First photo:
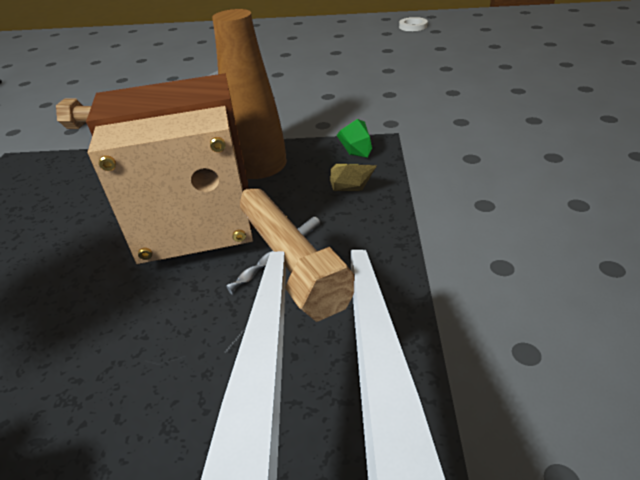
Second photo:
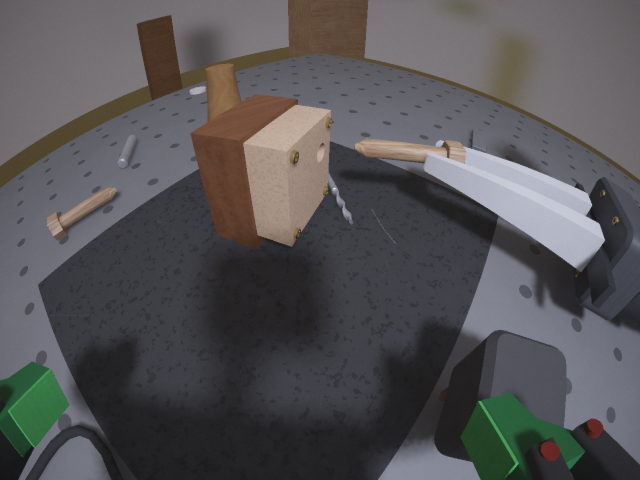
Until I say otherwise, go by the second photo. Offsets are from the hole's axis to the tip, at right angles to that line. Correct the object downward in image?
Yes

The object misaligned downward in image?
No

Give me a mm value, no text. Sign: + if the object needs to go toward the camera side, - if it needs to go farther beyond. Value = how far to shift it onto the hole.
14.1

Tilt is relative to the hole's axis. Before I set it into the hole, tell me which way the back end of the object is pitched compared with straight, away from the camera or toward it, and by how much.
Away from the camera by 15°

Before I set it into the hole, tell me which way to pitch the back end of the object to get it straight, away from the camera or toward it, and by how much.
Toward the camera by 15°

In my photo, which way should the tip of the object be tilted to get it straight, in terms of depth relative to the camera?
Away from the camera

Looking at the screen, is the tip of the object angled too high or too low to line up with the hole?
Too low

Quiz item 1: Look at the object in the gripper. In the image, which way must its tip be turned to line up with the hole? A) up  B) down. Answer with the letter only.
A

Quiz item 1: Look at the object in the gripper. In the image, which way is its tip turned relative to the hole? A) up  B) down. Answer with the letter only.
B
